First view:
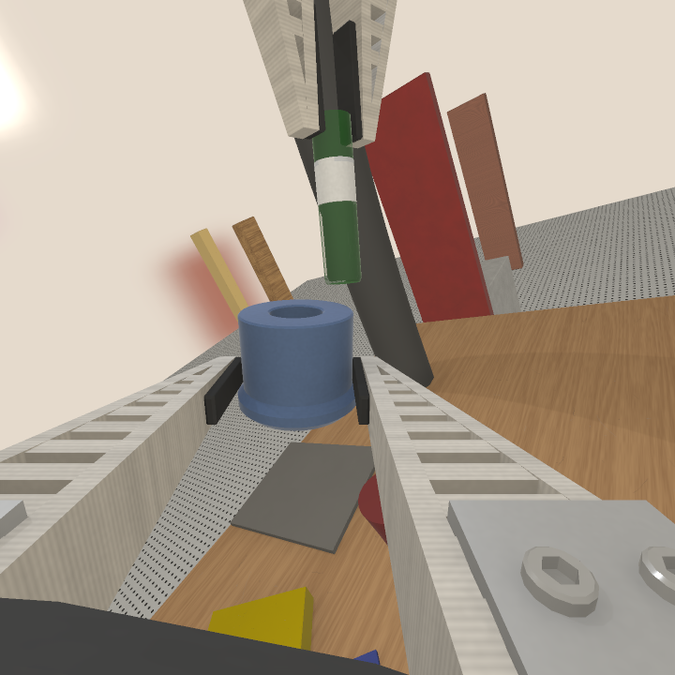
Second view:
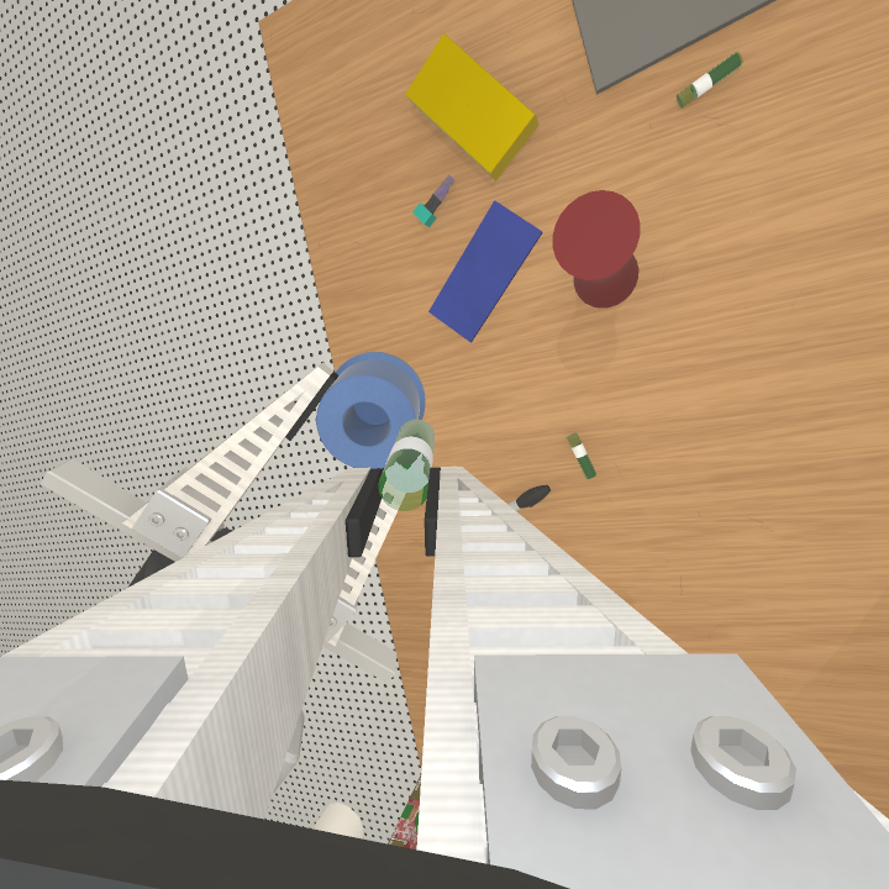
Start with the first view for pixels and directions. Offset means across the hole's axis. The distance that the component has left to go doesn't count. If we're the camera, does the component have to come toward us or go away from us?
toward us
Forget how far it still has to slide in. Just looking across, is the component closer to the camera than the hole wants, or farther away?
farther away
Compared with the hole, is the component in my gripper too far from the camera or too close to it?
It's too far from the camera.
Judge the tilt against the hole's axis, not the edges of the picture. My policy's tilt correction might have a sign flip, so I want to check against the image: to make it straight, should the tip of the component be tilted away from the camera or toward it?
The tip should be tilted away from the camera.
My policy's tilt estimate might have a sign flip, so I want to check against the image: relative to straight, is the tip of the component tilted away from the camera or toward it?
The tip is tilted toward the camera.
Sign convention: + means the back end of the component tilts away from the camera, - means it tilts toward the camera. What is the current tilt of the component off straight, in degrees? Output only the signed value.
+6
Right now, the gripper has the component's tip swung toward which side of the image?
Right
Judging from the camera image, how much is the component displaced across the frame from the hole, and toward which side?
11 mm toward the right
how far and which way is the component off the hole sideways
11 mm right
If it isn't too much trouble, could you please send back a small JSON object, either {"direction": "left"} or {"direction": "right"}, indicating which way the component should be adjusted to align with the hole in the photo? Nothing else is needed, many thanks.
{"direction": "left"}
